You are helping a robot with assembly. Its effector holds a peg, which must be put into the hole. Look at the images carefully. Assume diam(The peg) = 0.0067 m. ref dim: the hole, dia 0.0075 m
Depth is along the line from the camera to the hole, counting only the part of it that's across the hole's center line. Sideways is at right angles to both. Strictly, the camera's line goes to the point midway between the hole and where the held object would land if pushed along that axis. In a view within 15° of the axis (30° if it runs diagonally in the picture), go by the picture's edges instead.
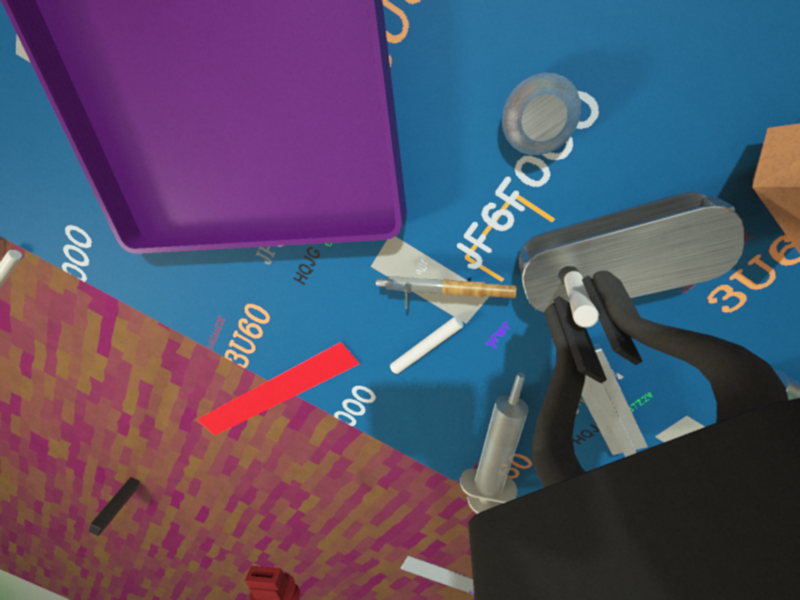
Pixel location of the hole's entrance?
(568, 275)
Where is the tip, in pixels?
(573, 279)
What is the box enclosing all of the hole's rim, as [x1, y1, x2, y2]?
[558, 266, 578, 283]
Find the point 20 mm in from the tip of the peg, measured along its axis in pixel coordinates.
(577, 292)
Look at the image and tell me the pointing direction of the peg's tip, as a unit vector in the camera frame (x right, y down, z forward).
[0.31, -0.28, 0.91]
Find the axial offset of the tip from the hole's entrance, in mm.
2.0
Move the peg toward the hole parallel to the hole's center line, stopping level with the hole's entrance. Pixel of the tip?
(572, 277)
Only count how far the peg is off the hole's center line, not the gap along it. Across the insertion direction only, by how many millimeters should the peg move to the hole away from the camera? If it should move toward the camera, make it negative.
-1.3 mm
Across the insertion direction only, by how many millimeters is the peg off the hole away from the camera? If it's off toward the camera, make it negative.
+1.3 mm
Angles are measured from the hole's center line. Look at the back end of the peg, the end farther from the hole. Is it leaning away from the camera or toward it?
Toward it
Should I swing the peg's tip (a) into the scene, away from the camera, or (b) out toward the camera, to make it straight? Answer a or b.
b
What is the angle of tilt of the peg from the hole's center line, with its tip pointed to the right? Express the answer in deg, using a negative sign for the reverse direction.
1
